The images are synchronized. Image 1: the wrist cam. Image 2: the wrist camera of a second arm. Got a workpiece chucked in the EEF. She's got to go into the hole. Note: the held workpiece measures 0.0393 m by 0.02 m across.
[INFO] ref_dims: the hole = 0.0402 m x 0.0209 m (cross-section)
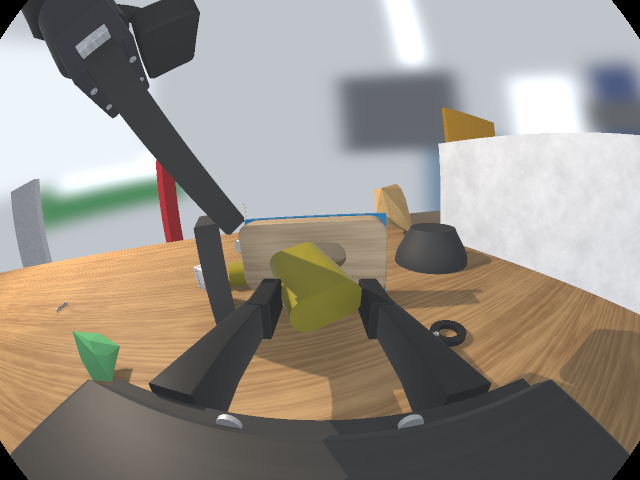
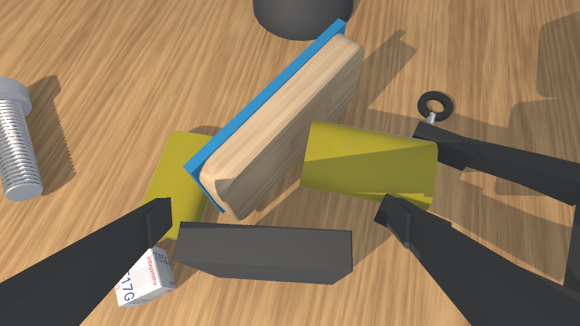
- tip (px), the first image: (295, 259)
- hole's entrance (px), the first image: (319, 255)
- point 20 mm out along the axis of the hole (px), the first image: (314, 265)
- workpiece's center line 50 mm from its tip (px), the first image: (316, 290)
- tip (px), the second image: (305, 152)
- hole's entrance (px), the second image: (311, 124)
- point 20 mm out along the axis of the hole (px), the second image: (338, 143)
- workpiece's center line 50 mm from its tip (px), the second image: (394, 169)
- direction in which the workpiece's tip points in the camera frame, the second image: [-0.98, -0.19, 0.05]
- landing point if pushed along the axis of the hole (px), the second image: (292, 143)
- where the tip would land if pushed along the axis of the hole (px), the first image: (298, 255)
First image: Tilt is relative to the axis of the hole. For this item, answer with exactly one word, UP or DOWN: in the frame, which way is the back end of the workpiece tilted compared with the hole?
DOWN
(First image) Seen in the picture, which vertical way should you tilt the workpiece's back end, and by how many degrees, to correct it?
Up, 2°
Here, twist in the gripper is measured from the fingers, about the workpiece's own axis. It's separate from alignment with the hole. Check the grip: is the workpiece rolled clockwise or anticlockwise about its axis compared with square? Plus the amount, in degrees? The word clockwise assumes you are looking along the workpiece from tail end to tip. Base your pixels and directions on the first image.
anticlockwise, 15°
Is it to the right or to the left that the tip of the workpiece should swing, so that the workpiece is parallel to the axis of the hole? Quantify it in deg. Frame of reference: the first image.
right, 29°
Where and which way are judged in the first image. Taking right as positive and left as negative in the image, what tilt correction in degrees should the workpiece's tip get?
29°
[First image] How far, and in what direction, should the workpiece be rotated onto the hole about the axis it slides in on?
11 degrees clockwise
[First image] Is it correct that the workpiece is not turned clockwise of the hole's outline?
Yes
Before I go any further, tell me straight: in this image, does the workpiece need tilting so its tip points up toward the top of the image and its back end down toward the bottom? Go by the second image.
Yes
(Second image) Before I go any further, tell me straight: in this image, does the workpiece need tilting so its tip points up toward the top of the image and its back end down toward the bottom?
Yes
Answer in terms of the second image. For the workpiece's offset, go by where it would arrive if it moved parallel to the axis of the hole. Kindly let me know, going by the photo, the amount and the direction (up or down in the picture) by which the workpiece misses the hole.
Down, 15 mm
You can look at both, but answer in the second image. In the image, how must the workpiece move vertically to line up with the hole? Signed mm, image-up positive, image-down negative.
+15 mm
